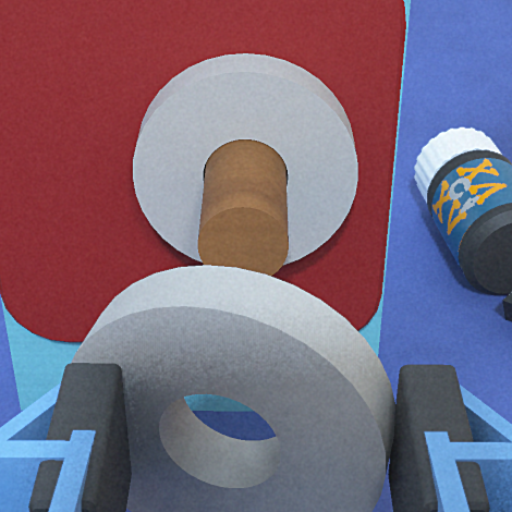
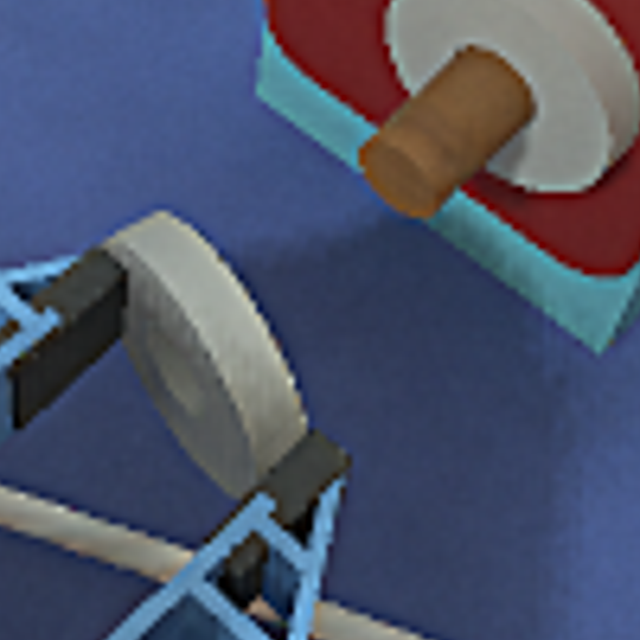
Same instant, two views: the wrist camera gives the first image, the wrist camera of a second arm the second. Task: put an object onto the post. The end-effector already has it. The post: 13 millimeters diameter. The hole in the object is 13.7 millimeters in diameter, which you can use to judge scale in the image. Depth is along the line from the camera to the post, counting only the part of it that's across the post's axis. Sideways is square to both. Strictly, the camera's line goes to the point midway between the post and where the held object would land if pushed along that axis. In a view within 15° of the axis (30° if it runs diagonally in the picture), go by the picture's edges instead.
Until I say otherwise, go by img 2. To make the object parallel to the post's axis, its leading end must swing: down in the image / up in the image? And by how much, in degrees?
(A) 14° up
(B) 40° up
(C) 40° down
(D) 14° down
A
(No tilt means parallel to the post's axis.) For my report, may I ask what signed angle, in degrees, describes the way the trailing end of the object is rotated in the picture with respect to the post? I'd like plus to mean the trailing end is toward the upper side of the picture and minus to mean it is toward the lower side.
+14°
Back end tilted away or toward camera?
away
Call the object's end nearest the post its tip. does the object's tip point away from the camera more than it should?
no
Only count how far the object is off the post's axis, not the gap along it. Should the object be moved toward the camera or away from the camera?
away from the camera
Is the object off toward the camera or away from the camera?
toward the camera
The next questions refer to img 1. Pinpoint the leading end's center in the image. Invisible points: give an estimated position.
(238, 396)
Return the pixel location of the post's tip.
(243, 246)
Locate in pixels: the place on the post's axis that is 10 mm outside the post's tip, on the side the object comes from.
(241, 286)
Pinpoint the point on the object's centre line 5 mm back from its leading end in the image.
(226, 426)
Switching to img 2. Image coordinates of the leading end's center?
(226, 341)
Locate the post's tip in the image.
(396, 180)
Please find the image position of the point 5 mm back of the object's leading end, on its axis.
(191, 360)
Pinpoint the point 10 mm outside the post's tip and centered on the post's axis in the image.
(347, 227)
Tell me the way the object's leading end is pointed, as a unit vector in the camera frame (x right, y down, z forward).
[0.87, -0.44, 0.23]
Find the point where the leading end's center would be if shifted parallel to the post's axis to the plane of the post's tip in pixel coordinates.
(398, 175)
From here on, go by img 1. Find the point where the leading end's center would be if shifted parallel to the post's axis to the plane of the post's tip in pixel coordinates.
(243, 238)
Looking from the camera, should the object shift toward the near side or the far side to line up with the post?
Far side
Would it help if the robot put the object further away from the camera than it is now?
Yes
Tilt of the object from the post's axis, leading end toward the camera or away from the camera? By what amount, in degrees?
toward, 1°
